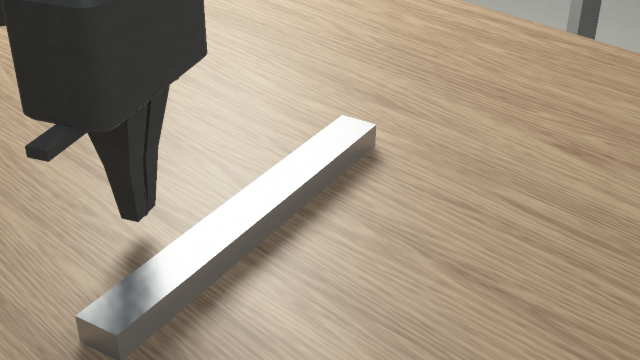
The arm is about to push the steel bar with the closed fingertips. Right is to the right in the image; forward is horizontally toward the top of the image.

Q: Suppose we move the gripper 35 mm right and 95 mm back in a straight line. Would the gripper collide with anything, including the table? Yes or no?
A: Yes
